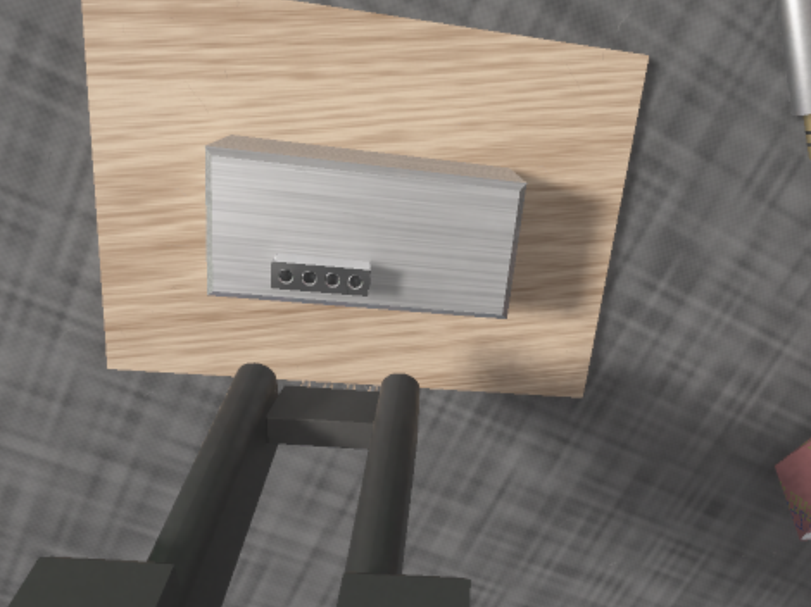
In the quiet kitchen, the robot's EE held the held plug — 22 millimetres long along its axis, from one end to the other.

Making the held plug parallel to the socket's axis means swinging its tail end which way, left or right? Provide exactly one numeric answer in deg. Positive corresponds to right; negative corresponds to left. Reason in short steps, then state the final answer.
Leading end at [340, 386]
20 mm back along its center line: [322, 428]
If it were straight, that would be at [333, 428]
The difference has a component of 10.1 px left
At about 5.04 px/mm, that's 10.1 / 5.04 = 2.0 mm
Its tail end leans asin(2.0 / 20) = 6° that way, so its leading end points right
Answer: 6
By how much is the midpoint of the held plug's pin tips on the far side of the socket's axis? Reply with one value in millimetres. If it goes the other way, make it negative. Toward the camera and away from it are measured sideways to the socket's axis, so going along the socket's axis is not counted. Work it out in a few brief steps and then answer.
Leading end at [340, 386], socket at [320, 279]
Gap along the axis ≈ 6.9 mm
Pushed straight in, it lands at [342, 374]
Its miss has a component of 88.1 px to the far side
Scale that way ≈ 4.02 px/mm
Offset = 88.1 / 4.02 = 21.9 mm
Answer: 21.9
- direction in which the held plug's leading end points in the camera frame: [-0.04, -0.36, 0.93]
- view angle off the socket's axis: 17°
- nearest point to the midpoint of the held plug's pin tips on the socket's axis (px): [317, 288]
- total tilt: 6°
